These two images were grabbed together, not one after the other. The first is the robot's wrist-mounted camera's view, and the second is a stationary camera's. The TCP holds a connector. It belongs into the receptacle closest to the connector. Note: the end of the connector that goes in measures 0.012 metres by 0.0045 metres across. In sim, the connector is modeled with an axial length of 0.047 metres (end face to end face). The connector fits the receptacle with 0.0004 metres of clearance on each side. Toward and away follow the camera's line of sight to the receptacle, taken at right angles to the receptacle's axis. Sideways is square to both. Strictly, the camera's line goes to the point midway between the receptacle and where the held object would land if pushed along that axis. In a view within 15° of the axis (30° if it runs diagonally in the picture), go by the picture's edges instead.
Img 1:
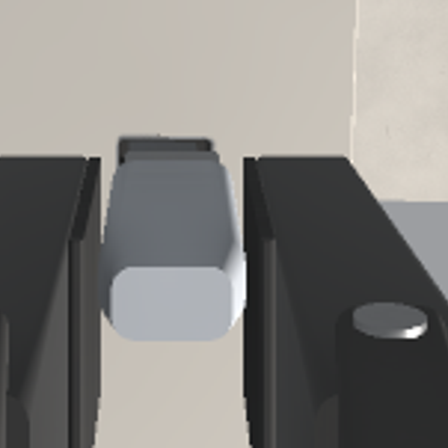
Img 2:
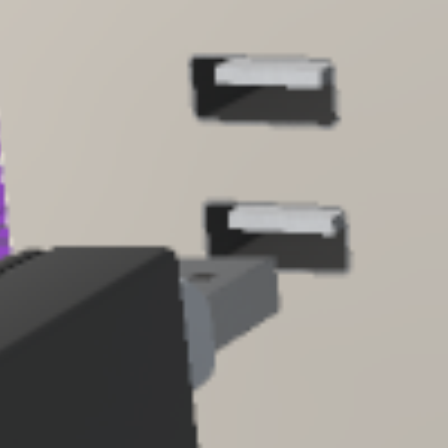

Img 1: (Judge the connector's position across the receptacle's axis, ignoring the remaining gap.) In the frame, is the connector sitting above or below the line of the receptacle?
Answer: Above
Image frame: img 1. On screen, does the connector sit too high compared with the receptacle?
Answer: Yes
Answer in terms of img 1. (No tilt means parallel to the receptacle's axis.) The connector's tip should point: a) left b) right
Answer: a
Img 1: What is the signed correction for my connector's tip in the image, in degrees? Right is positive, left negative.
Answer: -2°
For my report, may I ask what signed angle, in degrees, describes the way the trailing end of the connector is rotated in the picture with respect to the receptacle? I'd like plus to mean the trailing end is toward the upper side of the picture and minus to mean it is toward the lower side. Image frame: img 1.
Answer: -2°
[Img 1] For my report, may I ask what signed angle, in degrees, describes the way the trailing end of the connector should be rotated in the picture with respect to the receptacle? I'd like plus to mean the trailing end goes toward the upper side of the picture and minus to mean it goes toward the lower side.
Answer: +2°
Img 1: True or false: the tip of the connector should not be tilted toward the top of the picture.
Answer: True
